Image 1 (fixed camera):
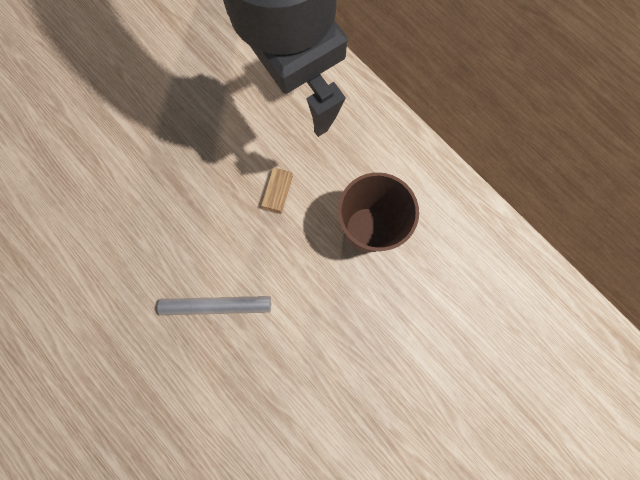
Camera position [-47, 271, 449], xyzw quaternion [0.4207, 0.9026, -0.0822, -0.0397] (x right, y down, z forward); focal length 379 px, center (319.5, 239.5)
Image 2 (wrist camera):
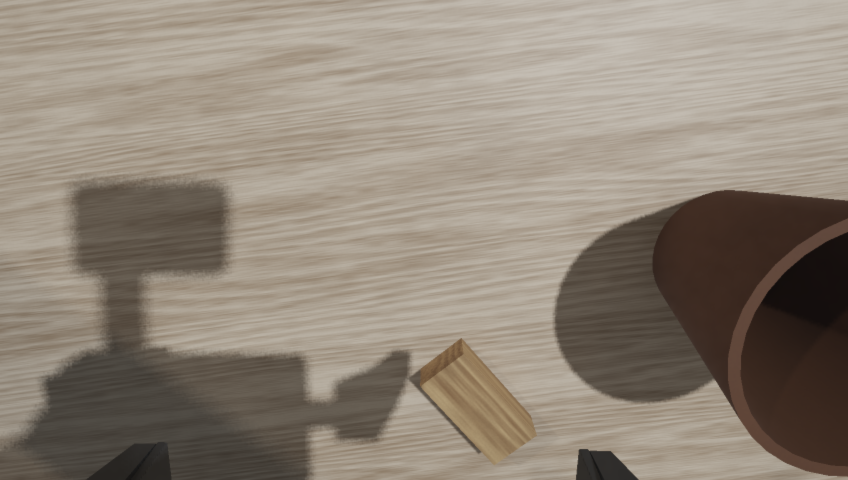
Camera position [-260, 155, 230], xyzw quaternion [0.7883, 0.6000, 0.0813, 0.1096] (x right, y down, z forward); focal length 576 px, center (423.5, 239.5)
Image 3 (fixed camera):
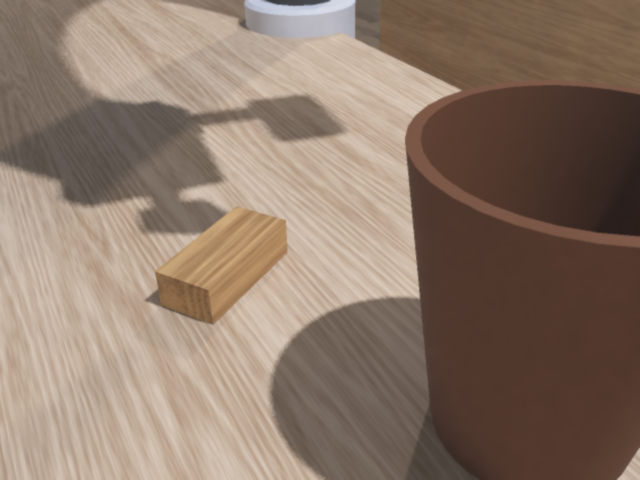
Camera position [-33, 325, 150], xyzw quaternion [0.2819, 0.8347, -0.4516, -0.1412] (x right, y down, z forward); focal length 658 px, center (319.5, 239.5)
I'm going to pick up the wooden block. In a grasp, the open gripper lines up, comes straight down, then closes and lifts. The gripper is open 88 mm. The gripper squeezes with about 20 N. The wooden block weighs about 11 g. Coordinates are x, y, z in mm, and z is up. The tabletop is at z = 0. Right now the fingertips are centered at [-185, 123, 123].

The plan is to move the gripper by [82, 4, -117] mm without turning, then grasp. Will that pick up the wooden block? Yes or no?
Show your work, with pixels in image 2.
Open fingertips: [359, 443] and [555, 446]
Their height above the table: 6 mm
Way in: clear.
The fingers overlap it by 9 mm from their tips.
They only catch its edge, so the first finger pushes it aside.
Answer: No
